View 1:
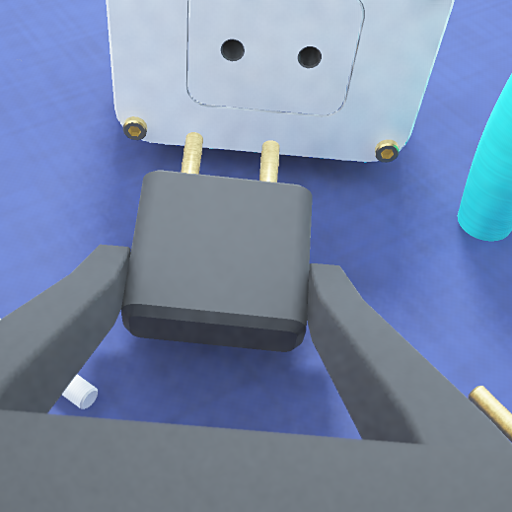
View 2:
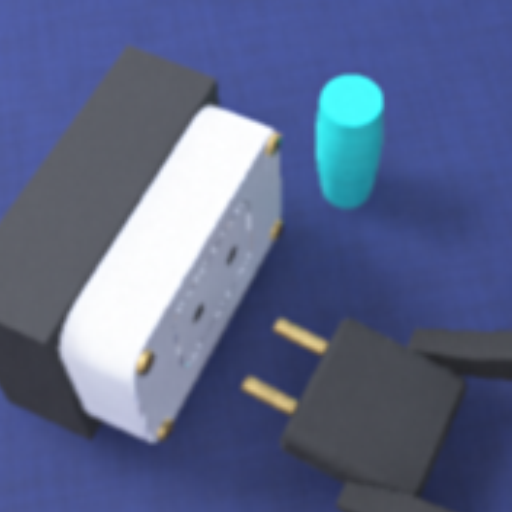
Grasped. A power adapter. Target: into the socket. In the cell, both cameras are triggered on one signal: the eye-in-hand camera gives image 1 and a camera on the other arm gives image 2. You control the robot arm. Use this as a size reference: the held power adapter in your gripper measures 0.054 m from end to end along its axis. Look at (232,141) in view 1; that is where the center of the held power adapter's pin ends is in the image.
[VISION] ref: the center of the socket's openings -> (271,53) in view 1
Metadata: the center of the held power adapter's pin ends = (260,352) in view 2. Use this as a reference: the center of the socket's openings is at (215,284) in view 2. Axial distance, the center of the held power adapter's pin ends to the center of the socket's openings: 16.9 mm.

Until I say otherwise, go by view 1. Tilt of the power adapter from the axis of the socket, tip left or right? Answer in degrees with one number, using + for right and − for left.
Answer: 1
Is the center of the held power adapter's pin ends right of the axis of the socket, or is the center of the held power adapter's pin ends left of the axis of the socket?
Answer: left
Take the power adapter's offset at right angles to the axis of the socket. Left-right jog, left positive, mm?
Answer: -8 mm
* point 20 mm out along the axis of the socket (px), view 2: (282,312)
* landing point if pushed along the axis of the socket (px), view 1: (236,99)
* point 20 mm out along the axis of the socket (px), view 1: (269,104)
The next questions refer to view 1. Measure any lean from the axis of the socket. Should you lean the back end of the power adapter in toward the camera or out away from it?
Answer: toward
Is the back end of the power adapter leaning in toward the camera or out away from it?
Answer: away
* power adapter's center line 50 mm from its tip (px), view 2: (424,439)
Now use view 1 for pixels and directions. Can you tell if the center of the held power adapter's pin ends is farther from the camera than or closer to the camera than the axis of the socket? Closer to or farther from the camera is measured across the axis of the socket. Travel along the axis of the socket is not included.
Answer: farther
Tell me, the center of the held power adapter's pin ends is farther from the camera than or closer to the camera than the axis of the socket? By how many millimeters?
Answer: farther, 13 mm
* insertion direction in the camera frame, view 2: [-0.91, -0.35, 0.21]
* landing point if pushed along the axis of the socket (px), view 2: (205,329)
